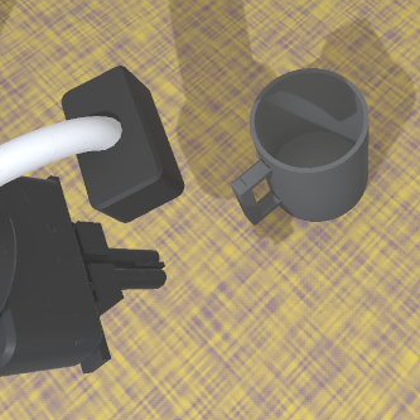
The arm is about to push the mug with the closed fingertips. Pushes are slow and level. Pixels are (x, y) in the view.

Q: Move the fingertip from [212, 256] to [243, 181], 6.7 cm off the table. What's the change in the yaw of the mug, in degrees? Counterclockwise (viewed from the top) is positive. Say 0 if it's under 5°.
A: -10
